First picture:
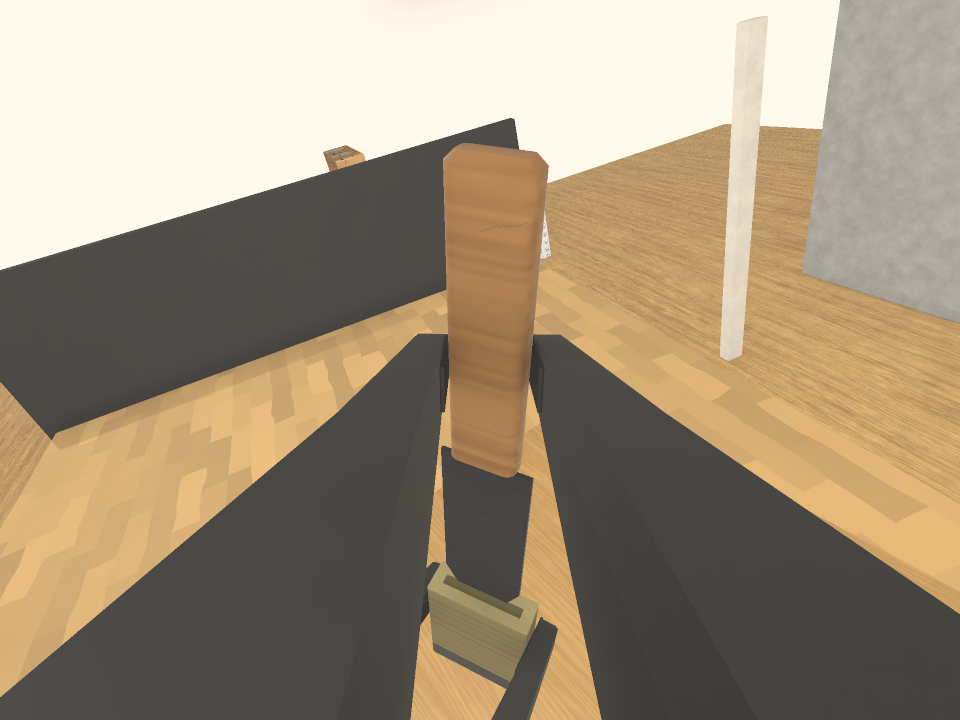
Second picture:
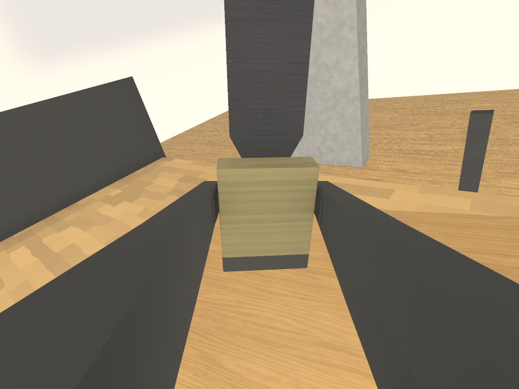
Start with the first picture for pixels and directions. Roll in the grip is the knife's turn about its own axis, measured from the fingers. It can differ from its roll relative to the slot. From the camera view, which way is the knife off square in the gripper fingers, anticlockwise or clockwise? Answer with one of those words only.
clockwise
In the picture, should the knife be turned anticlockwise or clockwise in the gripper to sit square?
anticlockwise
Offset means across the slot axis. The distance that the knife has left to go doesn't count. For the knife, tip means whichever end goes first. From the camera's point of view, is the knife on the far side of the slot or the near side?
The far side
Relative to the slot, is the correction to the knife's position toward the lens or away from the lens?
Toward the lens
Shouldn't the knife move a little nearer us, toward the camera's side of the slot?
Yes
